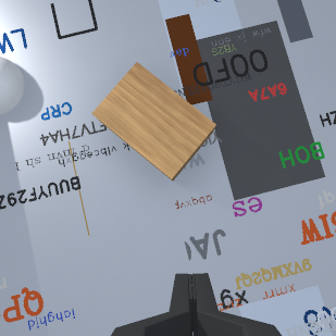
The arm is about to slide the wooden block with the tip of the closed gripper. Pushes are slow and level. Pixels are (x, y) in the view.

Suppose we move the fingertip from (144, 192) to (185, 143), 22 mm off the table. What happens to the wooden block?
It slides, and turns counterclockwise by about 40° (seen from above).
